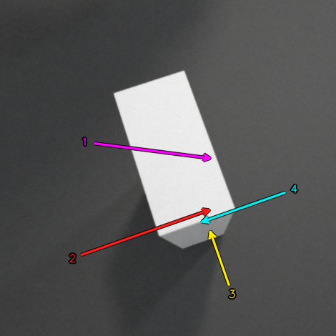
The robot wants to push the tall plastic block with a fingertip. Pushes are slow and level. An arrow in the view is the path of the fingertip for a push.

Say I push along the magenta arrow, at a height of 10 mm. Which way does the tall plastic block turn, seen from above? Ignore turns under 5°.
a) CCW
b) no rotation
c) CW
c
